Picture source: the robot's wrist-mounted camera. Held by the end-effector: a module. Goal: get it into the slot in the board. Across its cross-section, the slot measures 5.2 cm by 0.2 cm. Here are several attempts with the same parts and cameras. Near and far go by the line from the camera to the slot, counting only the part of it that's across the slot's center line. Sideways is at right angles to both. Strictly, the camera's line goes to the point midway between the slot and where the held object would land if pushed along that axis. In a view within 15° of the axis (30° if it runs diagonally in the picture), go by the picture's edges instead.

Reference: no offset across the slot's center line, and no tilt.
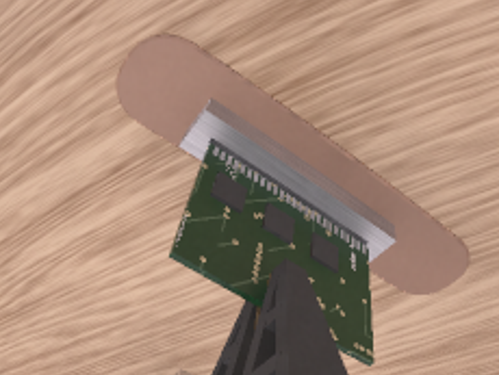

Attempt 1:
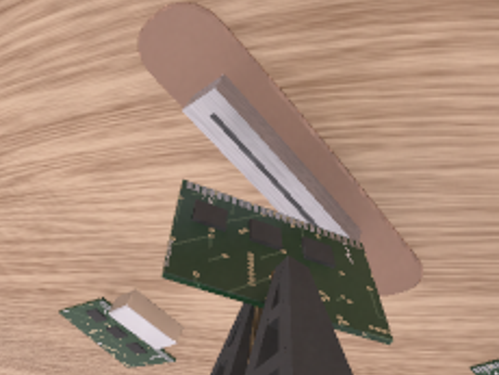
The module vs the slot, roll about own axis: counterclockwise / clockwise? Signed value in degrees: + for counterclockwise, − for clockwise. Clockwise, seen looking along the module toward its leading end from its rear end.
27
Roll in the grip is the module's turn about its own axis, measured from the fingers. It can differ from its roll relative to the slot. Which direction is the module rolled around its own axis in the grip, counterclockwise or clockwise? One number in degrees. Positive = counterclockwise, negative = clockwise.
13
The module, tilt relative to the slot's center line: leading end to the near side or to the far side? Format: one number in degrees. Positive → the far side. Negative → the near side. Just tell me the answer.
20
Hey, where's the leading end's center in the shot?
x=275, y=213
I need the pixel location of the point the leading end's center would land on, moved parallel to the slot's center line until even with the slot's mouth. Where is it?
x=285, y=188

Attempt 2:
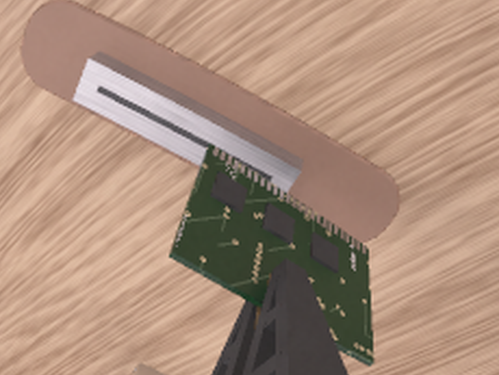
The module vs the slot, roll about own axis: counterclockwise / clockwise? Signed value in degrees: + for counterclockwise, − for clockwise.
-8
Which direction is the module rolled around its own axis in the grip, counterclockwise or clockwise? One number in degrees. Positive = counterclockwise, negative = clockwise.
0
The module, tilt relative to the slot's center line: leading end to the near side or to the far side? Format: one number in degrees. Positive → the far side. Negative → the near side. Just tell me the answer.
-5
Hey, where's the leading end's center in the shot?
x=292, y=199
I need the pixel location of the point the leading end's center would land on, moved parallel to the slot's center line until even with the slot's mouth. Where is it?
x=294, y=190

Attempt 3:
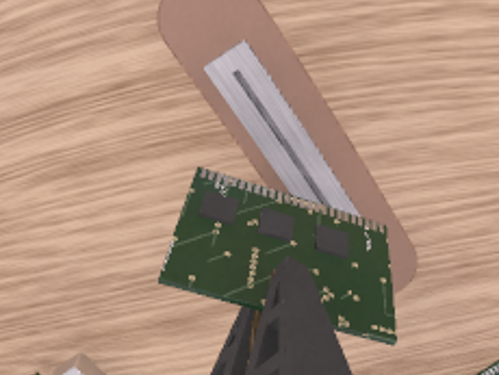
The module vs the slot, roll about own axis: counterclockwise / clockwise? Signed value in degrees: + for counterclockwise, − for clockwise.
38
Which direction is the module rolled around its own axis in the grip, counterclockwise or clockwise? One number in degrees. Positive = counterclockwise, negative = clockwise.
19
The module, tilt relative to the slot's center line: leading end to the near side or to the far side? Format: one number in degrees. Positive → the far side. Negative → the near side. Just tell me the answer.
-14
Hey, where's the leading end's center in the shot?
x=293, y=197
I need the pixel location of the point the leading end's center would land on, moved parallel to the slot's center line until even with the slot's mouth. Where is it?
x=291, y=181

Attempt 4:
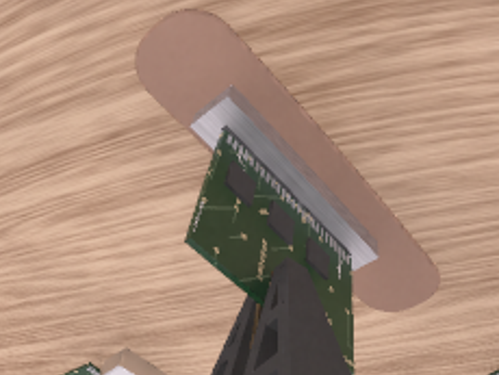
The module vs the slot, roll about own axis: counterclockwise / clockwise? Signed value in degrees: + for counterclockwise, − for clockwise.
0
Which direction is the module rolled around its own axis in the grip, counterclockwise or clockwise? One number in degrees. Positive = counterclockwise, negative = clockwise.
-13
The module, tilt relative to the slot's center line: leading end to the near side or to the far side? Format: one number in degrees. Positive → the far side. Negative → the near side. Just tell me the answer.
0
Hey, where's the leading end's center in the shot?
x=291, y=199
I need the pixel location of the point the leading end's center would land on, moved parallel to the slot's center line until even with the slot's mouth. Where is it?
x=291, y=196

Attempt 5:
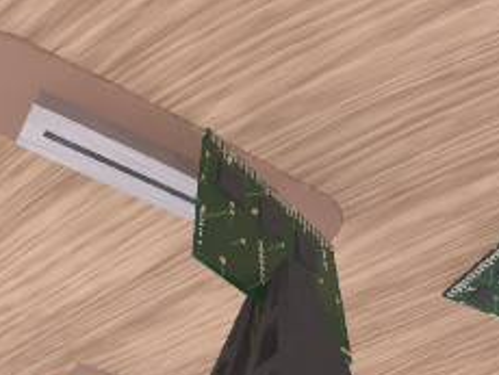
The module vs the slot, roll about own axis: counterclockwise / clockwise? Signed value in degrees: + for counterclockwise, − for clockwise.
-15
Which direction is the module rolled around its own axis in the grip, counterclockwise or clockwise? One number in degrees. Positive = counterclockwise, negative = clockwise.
-16
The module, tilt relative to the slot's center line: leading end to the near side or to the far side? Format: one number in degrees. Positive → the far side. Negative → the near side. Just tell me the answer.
-1
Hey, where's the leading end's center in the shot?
x=274, y=192
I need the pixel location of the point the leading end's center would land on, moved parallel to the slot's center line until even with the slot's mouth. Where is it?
x=273, y=189

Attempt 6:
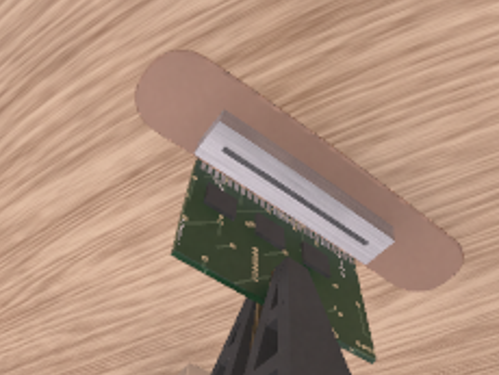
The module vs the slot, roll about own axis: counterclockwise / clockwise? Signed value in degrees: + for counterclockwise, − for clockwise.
0
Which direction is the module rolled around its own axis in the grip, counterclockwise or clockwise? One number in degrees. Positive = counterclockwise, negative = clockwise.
0
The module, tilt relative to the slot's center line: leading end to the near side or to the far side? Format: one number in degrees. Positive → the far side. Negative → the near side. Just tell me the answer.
8
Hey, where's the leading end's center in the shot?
x=278, y=212
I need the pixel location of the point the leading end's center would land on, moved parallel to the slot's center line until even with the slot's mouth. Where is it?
x=281, y=188

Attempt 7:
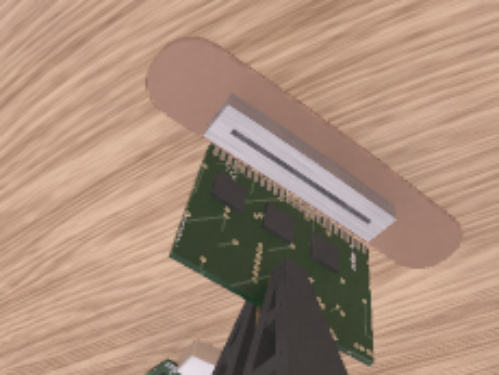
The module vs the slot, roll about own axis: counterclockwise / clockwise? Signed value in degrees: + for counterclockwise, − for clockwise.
0
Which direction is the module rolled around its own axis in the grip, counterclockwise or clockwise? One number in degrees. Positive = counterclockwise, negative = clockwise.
0
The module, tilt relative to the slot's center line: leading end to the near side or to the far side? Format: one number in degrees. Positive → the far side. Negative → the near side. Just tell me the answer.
2
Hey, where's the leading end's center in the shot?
x=292, y=199
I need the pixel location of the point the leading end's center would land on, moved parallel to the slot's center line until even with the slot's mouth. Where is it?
x=296, y=157
